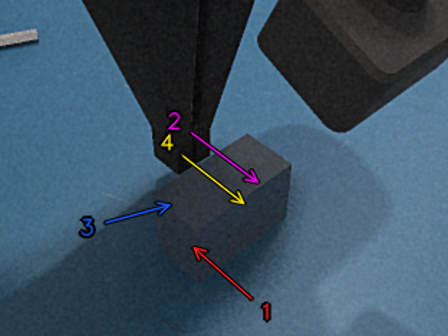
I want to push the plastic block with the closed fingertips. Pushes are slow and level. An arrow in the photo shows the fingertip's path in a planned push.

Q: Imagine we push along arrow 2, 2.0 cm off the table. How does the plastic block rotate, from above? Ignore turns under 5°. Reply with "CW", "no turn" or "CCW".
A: CW

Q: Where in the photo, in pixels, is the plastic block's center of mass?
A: (223, 205)
